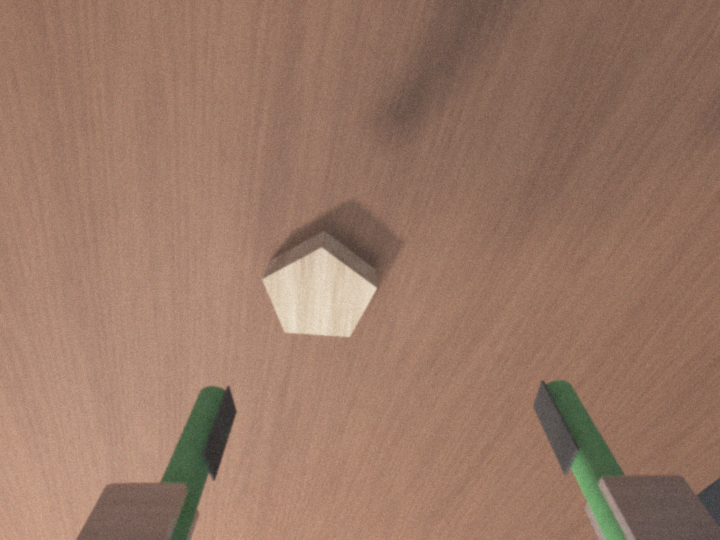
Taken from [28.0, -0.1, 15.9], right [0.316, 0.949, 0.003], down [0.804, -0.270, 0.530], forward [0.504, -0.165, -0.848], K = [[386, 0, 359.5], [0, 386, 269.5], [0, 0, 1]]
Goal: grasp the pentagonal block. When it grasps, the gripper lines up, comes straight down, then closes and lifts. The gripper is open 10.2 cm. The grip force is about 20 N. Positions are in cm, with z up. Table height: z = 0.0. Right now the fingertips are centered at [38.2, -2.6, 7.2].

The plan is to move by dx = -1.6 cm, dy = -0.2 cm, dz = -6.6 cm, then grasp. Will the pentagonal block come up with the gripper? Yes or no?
Yes

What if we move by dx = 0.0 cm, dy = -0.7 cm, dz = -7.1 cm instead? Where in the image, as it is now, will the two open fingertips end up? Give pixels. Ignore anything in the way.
[259, 285] and [465, 281]
